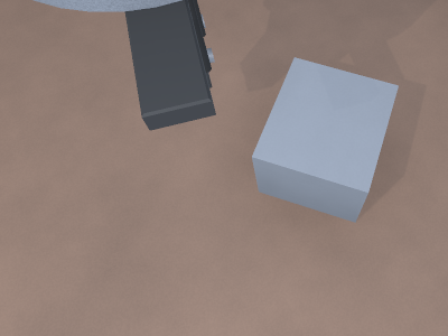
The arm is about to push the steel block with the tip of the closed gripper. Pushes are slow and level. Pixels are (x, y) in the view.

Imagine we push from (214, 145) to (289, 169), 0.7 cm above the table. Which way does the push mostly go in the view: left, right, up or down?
right

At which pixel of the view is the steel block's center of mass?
(325, 141)

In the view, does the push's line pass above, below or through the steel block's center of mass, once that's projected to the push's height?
Below it

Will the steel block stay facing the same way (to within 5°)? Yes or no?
No
